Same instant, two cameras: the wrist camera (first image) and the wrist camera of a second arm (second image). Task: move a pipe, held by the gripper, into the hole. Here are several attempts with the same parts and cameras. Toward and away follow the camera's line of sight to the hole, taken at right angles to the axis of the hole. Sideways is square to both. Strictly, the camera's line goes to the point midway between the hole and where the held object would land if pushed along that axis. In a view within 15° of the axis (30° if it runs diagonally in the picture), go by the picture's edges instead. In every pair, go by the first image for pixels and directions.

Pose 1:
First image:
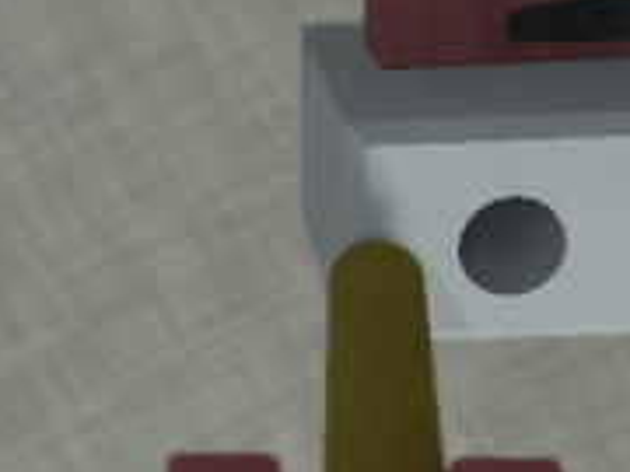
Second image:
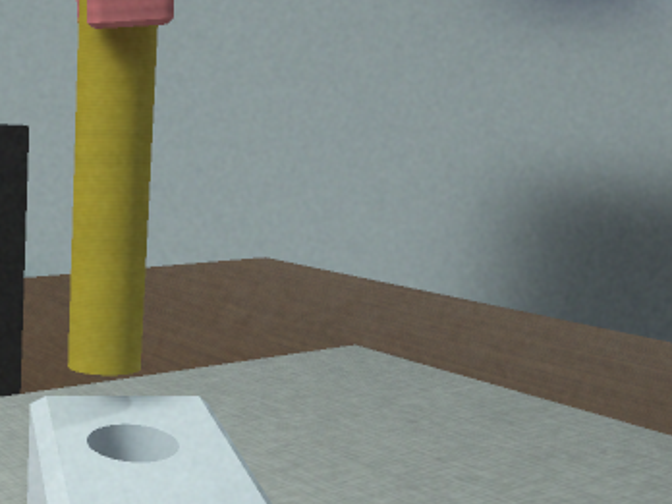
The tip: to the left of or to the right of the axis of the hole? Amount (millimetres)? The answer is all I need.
Left, 11.3 mm

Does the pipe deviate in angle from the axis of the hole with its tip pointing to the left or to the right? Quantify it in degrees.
Right, 7 degrees

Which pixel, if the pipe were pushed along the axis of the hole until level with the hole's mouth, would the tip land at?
(369, 266)

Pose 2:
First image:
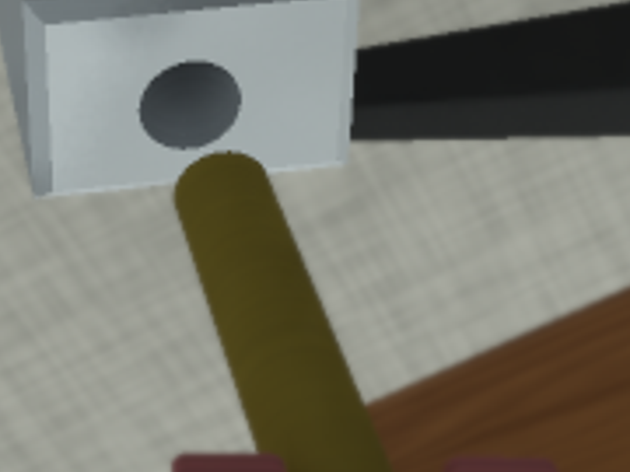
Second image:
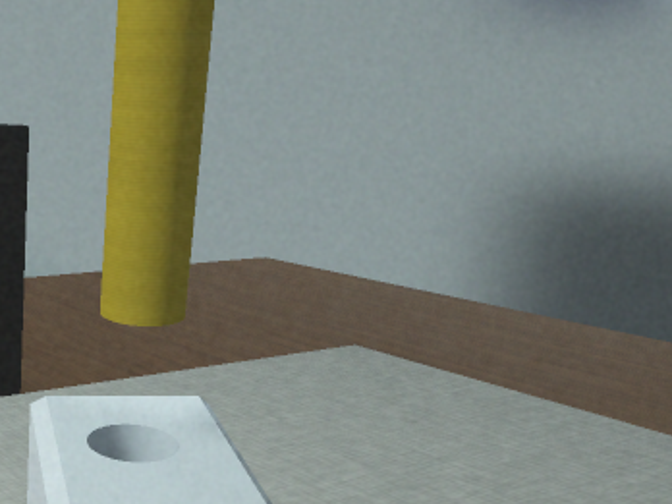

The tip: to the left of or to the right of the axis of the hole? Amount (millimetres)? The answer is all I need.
Left, 0.1 mm

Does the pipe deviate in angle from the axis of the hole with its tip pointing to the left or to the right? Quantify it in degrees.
0 degrees

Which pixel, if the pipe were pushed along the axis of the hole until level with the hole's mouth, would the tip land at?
(188, 106)

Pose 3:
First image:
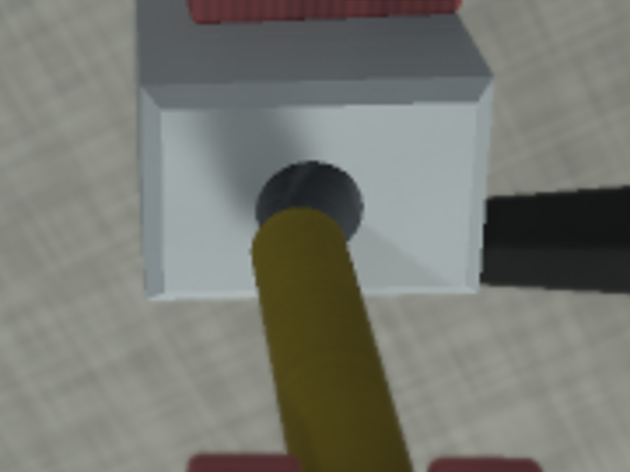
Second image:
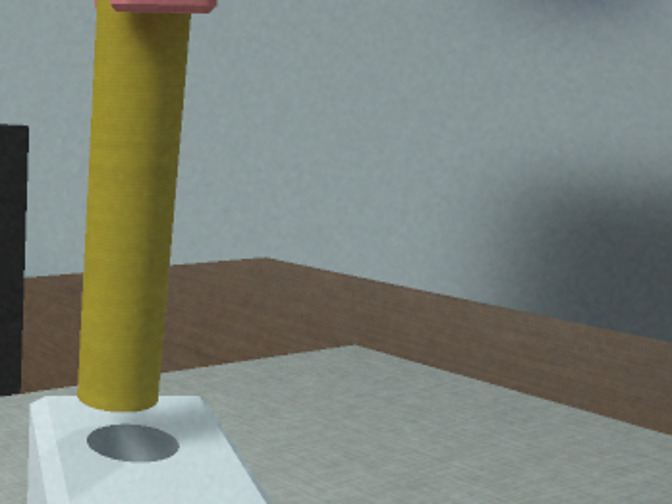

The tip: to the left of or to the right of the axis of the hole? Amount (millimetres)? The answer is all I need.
Left, 1.7 mm

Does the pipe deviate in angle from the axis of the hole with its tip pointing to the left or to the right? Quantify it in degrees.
0 degrees

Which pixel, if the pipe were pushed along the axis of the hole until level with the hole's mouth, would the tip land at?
(293, 227)
